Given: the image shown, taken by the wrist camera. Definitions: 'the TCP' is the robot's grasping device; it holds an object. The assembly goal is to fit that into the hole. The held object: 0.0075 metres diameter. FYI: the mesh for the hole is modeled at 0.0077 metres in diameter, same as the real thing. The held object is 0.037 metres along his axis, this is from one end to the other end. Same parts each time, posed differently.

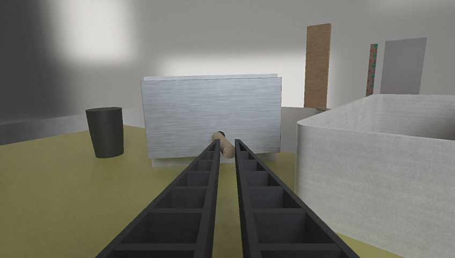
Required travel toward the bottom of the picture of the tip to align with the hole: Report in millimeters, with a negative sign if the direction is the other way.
0
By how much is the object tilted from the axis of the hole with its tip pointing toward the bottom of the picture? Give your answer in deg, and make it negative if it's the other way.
1
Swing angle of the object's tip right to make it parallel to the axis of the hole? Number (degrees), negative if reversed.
8
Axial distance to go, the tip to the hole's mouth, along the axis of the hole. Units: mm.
Unclear when looking along the axis: roughly 0 to 16 mm. A look from the side would settle it.

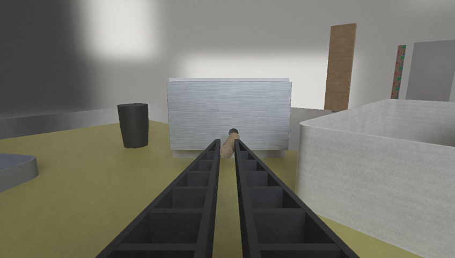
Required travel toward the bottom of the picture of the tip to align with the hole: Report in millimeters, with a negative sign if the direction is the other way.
2
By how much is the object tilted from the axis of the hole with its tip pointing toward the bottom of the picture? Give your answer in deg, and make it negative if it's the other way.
2
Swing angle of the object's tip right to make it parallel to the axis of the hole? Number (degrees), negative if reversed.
-8
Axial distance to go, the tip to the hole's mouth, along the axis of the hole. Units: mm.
Unclear when looking along the axis: roughly 17 to 37 mm. A look from the side would settle it.

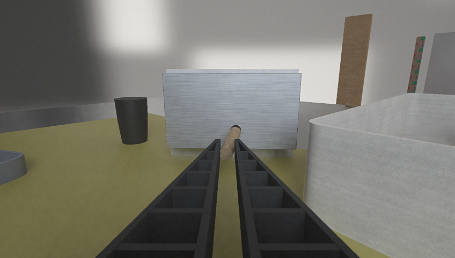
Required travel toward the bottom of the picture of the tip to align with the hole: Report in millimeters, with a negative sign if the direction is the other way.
0
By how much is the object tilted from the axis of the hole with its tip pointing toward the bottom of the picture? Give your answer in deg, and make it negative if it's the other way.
-5
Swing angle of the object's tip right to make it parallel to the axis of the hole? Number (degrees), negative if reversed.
-8
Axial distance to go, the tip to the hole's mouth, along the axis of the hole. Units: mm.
Unclear when looking along the axis: roughly 1 to 19 mm. A look from the side would settle it.

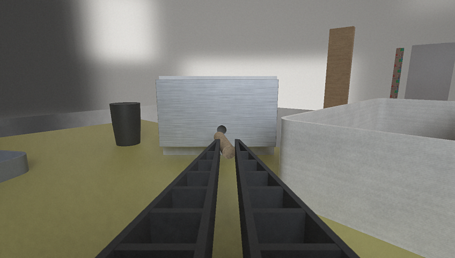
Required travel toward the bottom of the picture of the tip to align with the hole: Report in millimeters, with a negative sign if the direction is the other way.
0
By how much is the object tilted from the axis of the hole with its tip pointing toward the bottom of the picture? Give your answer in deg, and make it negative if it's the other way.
0
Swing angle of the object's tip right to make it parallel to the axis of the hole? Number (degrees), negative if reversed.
10
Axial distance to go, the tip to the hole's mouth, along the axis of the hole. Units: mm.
Unclear when looking along the axis: roughly 20 to 40 mm. A look from the side would settle it.

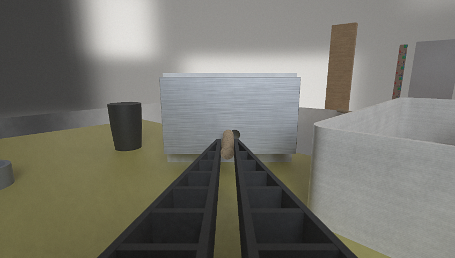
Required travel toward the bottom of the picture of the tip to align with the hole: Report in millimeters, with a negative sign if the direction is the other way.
0
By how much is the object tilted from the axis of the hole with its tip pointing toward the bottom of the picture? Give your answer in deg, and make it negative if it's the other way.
-2
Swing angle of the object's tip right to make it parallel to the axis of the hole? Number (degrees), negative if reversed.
-1
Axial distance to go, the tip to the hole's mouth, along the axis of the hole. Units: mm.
Unclear when looking along the axis: roughly 0 to 15 mm. A look from the side would settle it.

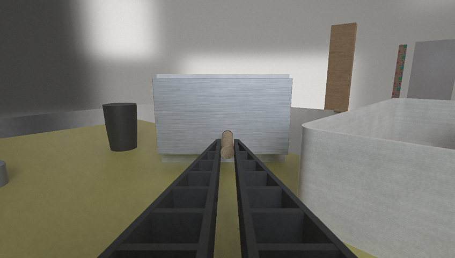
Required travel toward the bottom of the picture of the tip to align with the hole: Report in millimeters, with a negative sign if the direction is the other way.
0
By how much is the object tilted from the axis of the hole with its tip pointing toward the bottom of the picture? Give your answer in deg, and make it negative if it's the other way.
0
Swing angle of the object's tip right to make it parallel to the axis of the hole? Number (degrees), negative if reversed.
0
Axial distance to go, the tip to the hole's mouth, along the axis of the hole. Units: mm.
Unclear when looking along the axis: roughly 0 to 16 mm. A look from the side would settle it.

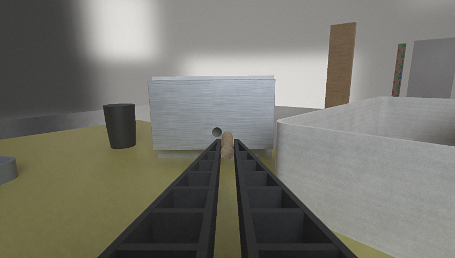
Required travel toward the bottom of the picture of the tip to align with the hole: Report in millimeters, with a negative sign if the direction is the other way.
1
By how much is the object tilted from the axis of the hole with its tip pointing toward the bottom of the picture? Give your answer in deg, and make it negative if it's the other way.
1
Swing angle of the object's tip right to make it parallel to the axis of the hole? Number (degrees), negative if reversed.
0
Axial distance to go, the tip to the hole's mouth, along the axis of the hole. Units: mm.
Unclear when looking along the axis: roughly 13 to 33 mm. A look from the side would settle it.
